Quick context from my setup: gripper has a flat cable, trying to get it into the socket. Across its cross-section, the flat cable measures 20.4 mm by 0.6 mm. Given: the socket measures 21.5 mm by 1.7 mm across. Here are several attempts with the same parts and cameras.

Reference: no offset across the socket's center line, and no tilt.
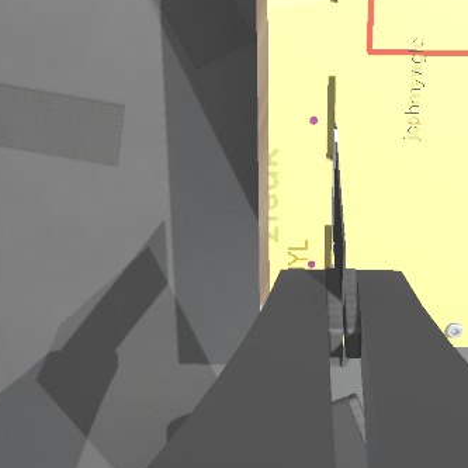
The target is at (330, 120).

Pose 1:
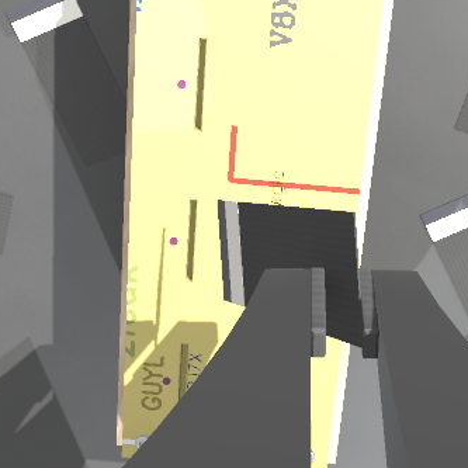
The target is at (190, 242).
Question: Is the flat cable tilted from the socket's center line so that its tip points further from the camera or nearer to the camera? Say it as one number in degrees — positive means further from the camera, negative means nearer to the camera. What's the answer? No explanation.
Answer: 26
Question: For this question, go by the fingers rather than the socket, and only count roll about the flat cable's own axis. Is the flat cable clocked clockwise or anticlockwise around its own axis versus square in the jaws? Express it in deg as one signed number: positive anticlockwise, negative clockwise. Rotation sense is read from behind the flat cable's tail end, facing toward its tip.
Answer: 5
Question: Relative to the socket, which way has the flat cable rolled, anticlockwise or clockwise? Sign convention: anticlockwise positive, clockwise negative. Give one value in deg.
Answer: 5
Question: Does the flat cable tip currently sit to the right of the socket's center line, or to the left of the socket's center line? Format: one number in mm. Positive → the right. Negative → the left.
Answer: 7.0
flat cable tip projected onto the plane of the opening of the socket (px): (232, 198)

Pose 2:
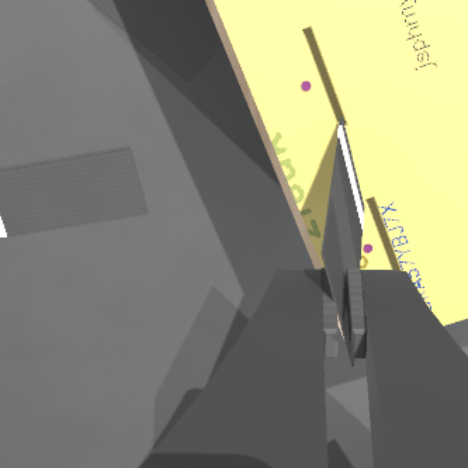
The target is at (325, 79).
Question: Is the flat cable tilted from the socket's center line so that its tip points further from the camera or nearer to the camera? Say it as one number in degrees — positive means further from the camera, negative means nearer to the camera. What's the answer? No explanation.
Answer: -2
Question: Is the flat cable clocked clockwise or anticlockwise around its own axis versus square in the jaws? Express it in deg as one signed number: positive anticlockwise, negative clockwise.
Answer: 14
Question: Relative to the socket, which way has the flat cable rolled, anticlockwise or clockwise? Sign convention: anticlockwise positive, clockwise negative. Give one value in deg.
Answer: -6
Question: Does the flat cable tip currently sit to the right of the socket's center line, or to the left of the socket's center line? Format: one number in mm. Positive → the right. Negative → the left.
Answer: 3.2
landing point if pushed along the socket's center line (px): (352, 160)

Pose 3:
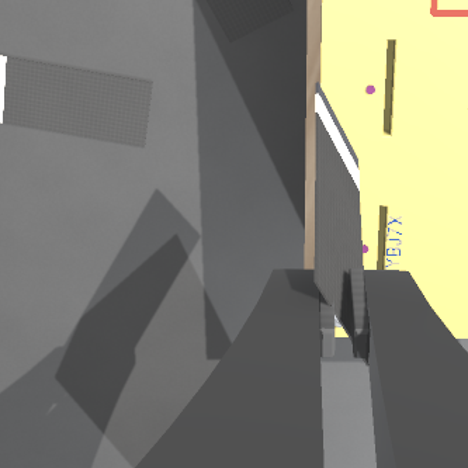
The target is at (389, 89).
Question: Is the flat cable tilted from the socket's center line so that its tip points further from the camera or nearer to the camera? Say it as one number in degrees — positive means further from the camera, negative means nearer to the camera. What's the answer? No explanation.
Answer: -15
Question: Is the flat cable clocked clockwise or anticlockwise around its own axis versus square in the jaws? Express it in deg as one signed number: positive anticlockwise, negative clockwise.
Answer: 25
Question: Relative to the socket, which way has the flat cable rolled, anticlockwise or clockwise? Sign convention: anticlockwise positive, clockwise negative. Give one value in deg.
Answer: 25
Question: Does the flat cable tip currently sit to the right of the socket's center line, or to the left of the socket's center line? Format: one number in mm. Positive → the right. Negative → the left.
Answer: -11.5
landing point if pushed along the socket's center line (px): (335, 96)

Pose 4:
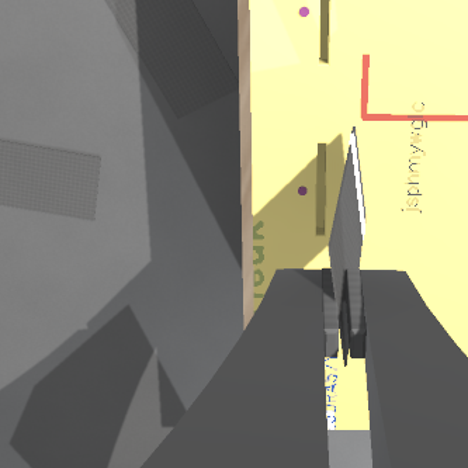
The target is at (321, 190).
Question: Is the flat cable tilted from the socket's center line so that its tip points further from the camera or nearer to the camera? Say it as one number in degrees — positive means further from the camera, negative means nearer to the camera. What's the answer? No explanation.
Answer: 2
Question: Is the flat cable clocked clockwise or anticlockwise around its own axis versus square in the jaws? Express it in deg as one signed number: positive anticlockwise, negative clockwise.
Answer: 8
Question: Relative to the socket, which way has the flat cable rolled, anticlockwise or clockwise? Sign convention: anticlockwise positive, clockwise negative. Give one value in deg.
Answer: 8
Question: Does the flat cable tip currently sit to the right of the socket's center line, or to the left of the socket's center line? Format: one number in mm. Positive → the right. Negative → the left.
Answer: 8.2
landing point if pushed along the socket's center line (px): (358, 164)

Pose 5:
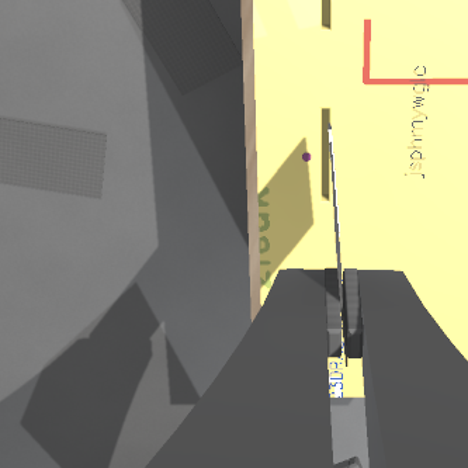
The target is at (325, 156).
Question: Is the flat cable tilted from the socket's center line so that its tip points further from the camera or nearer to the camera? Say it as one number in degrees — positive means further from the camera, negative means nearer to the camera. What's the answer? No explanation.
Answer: 0
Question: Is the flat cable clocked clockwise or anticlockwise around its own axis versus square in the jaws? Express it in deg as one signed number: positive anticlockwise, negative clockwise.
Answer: 6
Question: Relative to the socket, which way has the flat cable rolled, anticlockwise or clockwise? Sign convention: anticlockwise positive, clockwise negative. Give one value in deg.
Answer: 5
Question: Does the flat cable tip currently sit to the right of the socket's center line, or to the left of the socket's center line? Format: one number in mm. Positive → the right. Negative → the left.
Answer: 1.6
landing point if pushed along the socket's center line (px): (332, 152)

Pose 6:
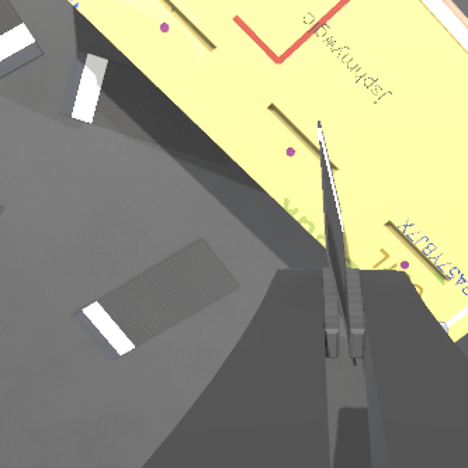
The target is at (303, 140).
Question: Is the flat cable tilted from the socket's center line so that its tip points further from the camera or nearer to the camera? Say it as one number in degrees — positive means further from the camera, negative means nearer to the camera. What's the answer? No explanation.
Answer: -2
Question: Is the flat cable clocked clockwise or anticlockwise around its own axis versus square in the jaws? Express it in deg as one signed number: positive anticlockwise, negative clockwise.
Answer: 13
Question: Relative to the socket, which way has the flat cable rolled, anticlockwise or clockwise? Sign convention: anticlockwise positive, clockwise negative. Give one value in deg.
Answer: -31
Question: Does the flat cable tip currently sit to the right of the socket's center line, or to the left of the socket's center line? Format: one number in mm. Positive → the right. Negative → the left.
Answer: 5.6
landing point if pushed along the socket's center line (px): (328, 139)

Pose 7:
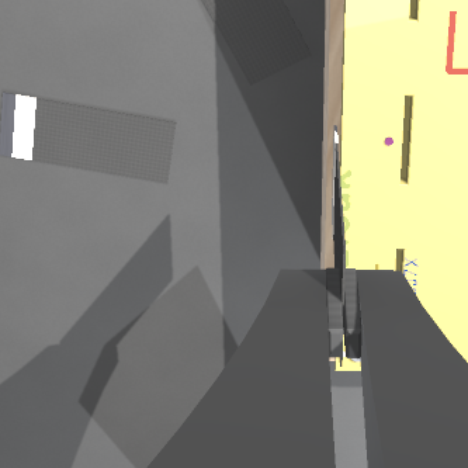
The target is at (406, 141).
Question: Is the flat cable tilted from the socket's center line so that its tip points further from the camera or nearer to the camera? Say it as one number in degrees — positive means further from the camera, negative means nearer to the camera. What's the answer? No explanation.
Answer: 1
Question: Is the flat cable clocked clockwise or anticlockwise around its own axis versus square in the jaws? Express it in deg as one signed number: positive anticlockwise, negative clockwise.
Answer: 0
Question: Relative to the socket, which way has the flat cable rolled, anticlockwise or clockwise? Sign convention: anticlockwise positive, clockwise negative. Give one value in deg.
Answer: 0
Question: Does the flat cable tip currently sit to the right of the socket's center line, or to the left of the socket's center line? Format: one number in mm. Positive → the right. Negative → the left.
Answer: -16.4
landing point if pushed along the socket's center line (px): (331, 135)
